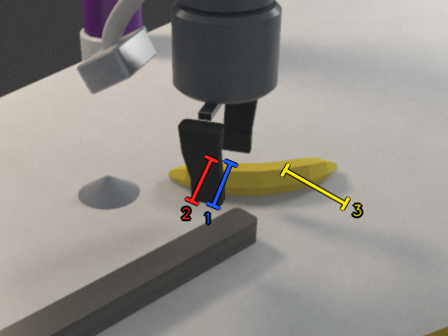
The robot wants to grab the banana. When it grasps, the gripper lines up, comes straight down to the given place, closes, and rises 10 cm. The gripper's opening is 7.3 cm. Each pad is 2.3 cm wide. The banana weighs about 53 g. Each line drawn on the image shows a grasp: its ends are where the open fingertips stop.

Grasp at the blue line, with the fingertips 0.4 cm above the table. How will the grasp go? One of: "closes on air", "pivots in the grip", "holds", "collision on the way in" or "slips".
holds
